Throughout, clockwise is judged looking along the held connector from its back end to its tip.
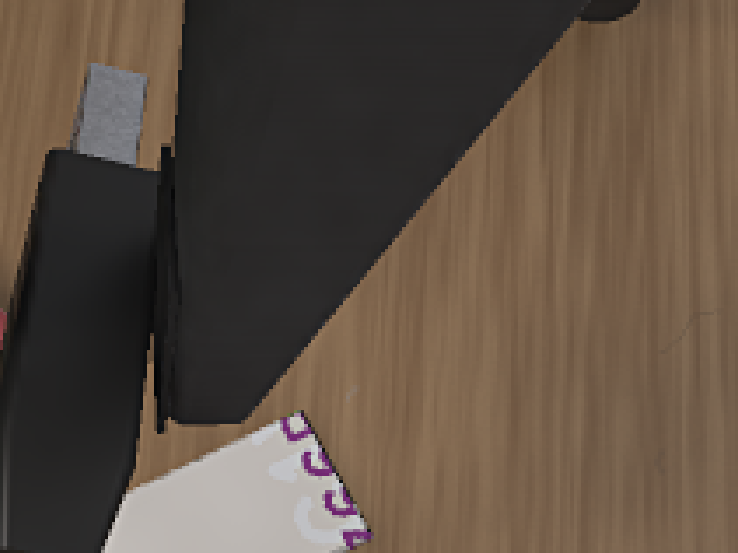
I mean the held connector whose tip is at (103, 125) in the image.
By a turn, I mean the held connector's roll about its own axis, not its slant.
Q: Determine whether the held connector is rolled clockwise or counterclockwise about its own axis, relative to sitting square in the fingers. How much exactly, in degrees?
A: Clockwise, 12°
